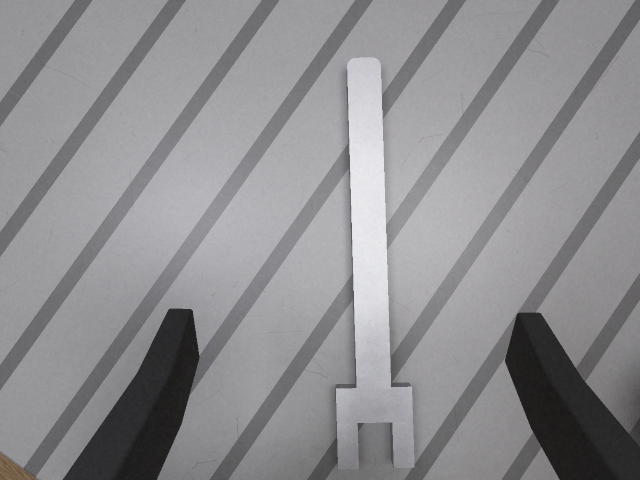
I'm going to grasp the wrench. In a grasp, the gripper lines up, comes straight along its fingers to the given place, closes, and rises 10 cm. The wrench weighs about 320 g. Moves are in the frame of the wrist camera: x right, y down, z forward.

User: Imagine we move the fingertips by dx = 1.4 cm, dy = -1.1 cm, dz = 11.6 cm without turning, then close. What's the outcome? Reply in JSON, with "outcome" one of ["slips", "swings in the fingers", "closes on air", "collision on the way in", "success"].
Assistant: {"outcome": "success"}

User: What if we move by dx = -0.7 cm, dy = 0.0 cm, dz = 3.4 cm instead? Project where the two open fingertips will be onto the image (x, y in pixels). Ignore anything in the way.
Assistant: [198, 318] and [456, 320]

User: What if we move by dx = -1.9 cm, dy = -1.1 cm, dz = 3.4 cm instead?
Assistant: [164, 286] and [423, 289]
